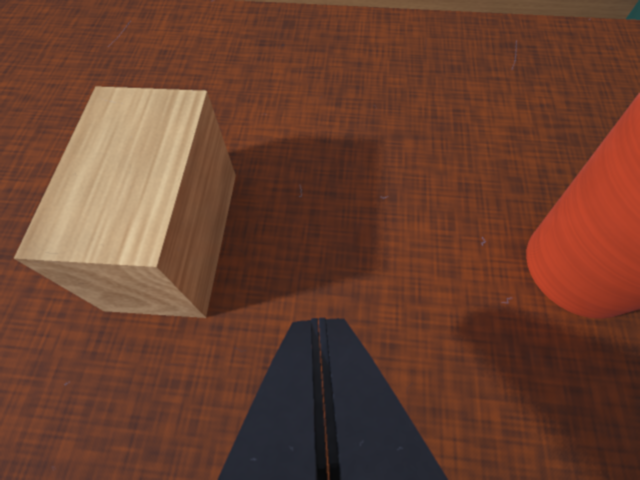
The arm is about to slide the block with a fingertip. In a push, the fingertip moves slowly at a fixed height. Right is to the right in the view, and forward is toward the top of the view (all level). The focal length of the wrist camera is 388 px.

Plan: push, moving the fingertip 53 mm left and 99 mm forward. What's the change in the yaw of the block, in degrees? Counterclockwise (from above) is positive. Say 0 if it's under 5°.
24
